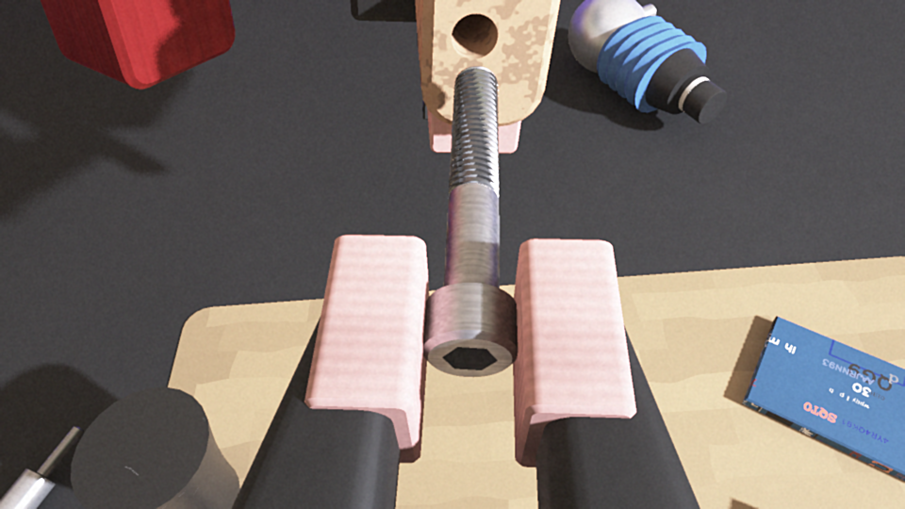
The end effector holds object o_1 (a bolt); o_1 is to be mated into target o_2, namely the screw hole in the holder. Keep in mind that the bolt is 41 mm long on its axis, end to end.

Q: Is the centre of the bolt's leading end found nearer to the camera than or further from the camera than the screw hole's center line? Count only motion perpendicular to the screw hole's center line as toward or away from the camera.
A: further
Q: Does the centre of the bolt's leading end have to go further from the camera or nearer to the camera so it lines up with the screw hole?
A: nearer
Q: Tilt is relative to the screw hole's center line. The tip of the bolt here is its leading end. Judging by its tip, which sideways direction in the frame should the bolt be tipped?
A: Left
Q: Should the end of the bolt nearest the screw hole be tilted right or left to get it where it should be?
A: left
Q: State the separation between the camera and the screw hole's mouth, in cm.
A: 8.9 cm
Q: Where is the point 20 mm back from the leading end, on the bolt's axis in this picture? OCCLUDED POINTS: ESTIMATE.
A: (473, 193)
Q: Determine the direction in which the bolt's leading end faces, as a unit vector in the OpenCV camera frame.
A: [0.04, -0.81, 0.59]
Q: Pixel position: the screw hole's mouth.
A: (474, 36)
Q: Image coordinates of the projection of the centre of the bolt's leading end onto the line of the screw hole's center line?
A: (477, 51)
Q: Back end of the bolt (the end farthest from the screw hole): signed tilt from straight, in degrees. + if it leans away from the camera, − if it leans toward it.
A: 9.0°
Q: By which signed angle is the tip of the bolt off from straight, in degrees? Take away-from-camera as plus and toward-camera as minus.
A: -9.0°
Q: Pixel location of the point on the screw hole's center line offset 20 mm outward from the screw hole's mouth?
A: (492, 113)
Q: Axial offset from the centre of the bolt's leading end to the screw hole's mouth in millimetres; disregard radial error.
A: 4.3 mm
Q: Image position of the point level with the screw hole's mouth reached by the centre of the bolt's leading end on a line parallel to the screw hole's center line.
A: (473, 68)
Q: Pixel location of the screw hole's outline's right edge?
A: (497, 31)
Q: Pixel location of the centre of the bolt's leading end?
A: (476, 82)
